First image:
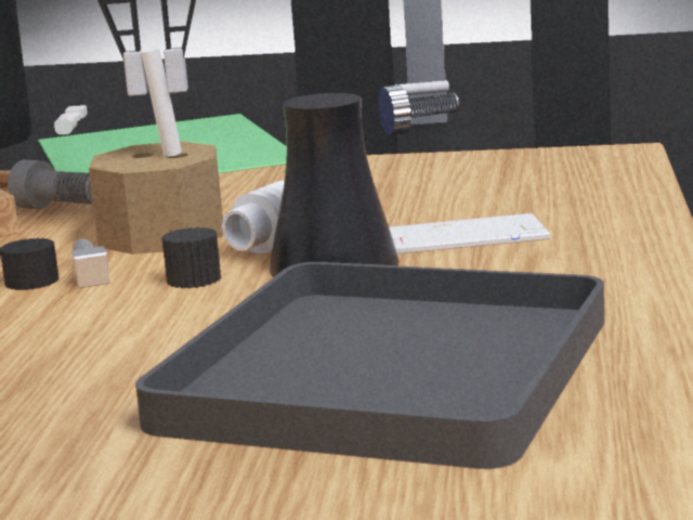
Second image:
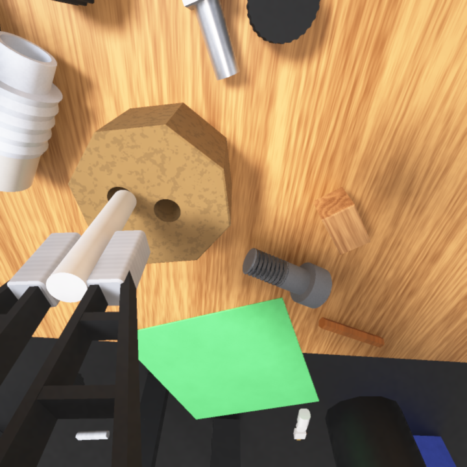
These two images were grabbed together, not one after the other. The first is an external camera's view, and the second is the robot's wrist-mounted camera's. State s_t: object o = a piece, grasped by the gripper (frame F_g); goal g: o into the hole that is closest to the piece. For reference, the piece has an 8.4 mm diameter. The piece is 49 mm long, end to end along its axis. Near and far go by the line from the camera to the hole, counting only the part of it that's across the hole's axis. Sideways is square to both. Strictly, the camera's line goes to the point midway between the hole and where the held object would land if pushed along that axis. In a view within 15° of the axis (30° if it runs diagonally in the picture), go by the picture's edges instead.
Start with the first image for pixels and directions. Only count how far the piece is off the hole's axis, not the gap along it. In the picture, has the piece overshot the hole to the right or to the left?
It has overshot to the left.
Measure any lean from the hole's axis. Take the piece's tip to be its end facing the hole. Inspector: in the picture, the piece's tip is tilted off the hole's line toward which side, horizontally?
Right
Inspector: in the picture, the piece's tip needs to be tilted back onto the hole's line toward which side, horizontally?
Left
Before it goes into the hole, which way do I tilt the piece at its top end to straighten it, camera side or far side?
Far side
